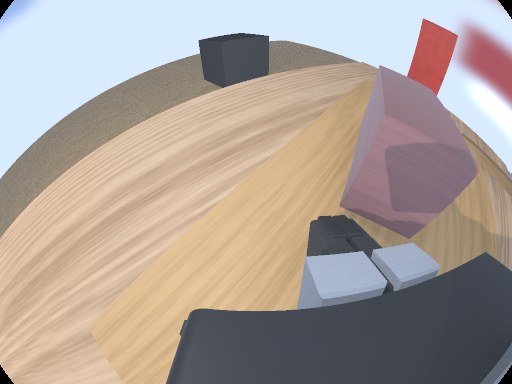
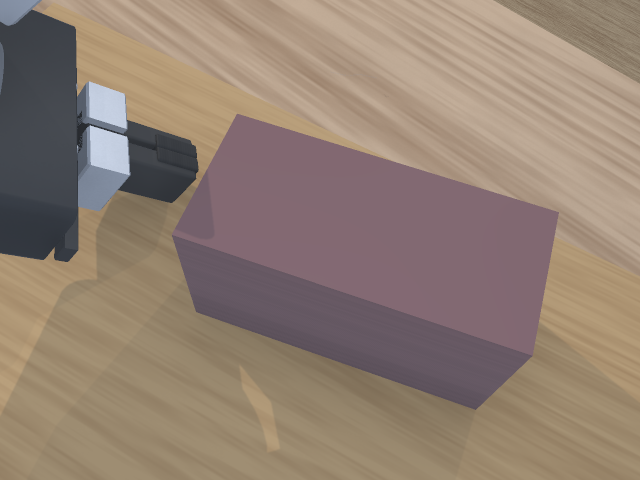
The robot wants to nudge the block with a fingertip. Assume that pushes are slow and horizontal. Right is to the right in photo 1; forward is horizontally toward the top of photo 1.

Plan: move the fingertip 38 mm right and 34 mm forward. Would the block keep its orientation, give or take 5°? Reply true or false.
true

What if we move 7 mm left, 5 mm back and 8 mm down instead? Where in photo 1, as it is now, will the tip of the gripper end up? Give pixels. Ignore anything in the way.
(314, 253)

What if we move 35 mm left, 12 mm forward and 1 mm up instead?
(263, 219)

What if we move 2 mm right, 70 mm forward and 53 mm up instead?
(325, 85)

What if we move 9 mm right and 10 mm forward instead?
(339, 220)

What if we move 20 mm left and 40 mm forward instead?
(285, 180)

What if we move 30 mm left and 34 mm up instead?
(279, 205)
